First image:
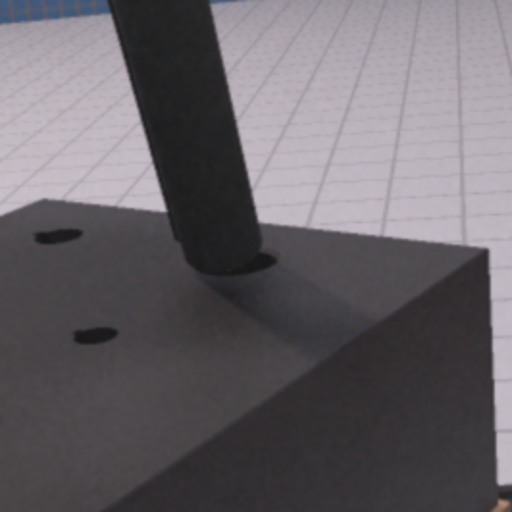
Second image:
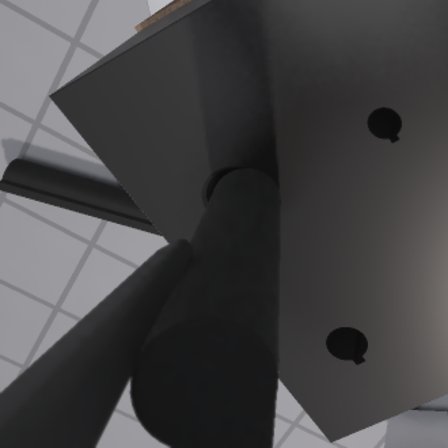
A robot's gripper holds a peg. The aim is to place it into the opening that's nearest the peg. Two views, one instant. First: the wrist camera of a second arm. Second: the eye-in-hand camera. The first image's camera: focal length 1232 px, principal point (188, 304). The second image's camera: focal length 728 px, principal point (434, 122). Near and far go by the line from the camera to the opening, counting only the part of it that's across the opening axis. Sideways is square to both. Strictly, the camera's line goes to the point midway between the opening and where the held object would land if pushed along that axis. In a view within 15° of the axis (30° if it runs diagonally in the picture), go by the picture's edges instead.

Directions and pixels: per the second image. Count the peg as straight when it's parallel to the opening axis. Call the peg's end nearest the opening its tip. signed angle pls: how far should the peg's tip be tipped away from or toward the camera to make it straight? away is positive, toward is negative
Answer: -21°
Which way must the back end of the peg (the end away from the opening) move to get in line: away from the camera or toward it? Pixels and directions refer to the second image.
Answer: Away from the camera
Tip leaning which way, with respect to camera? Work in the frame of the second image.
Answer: Away from the camera.
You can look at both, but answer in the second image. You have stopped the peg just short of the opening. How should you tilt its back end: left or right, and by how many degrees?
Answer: Left, 3°
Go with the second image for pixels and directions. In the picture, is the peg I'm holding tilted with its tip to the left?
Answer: Yes
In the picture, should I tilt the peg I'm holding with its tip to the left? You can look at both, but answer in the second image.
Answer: No
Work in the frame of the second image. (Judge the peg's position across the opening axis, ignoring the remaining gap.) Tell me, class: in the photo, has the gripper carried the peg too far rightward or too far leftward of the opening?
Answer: It has carried it too far rightward.
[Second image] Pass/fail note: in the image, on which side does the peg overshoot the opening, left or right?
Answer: Right
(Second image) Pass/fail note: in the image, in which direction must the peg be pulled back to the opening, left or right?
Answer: Left
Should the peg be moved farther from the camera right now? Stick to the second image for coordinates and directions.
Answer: Yes
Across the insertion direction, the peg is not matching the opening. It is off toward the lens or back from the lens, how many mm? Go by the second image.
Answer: Toward the lens, 3.0 mm.
